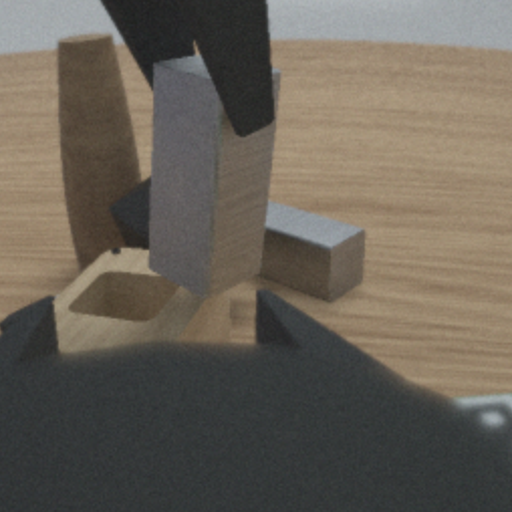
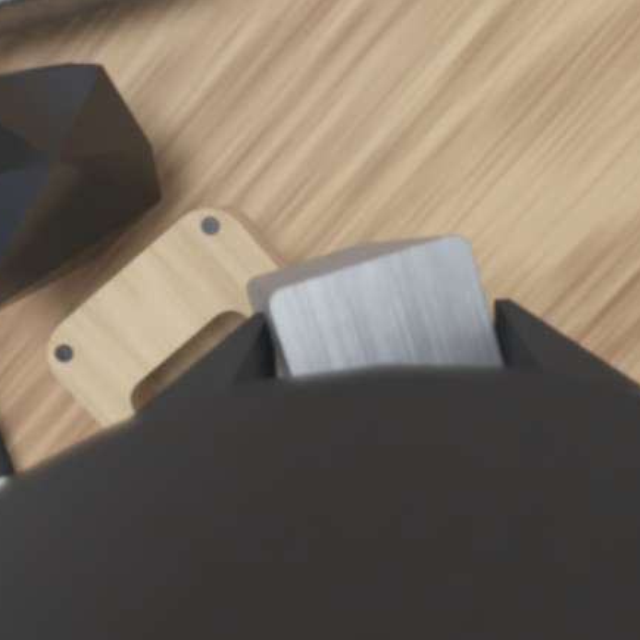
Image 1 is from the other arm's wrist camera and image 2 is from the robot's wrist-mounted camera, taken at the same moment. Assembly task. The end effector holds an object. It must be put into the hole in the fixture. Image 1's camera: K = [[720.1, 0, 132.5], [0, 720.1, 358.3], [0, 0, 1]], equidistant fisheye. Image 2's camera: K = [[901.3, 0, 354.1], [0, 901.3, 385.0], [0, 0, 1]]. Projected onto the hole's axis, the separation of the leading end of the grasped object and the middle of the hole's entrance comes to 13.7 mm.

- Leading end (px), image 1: (204,269)
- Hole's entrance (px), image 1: (125,294)
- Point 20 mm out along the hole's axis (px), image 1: (120,246)
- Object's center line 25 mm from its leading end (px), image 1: (209,206)
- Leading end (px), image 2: (328,324)
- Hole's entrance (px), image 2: (226,405)
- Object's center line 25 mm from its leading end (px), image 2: (345,334)
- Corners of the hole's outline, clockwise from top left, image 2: (120,397), (233,300), (331,412), (221,504)
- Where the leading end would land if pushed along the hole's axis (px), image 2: (326,316)
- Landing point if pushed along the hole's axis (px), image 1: (206,303)
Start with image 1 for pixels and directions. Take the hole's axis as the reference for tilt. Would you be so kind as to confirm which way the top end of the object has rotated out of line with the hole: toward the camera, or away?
Toward
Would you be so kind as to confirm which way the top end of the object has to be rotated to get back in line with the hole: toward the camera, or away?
Away
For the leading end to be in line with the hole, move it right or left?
Left
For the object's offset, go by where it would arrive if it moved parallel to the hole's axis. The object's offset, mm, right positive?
29.6 mm
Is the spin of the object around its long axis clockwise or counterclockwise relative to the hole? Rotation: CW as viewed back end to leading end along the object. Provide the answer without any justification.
Clockwise
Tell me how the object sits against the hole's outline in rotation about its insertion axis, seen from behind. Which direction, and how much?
Clockwise, 23 degrees
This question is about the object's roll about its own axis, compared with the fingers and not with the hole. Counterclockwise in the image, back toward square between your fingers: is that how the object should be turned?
No
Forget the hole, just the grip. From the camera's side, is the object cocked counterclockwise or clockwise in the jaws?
counterclockwise
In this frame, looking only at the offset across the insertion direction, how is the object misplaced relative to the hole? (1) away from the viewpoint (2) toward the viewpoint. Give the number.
2
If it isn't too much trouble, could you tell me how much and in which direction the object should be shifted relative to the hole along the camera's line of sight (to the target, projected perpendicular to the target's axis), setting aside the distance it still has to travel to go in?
12.4 mm away from the camera
